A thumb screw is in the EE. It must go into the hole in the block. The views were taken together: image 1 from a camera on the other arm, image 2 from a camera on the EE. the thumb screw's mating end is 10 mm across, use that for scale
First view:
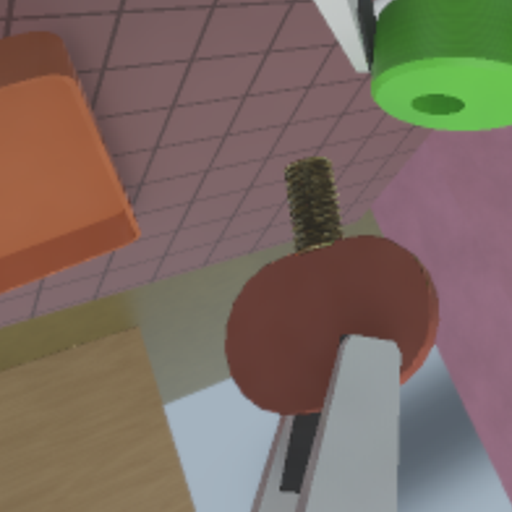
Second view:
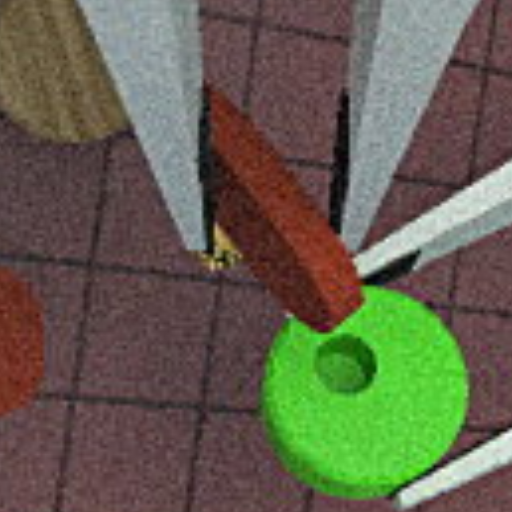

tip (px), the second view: (221, 239)

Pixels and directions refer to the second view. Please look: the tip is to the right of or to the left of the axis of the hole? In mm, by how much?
25 mm left

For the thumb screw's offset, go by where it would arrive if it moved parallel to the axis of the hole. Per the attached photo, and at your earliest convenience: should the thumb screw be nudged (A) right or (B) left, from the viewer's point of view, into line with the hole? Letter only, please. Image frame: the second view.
A
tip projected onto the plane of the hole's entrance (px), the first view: (313, 120)

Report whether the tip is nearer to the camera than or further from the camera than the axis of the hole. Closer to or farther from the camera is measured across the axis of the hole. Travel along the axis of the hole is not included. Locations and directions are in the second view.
further

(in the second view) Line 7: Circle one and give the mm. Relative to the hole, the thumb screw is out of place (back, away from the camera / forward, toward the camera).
Back, away from the camera, 13 mm

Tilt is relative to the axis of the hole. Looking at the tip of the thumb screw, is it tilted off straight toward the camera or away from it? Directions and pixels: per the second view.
Away
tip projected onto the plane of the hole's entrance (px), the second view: (219, 260)
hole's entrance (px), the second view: (345, 364)

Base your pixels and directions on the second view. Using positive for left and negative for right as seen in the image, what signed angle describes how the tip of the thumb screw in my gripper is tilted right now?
11°

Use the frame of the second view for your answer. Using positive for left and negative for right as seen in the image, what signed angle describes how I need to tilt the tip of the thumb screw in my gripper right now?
-11°
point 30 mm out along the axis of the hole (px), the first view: (431, 260)
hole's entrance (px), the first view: (437, 104)
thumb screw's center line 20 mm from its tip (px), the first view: (322, 263)
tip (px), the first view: (307, 166)
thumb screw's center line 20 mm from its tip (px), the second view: (242, 220)
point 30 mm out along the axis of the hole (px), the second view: (370, 311)

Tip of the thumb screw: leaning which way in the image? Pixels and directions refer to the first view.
Left

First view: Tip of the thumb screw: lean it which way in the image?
Right
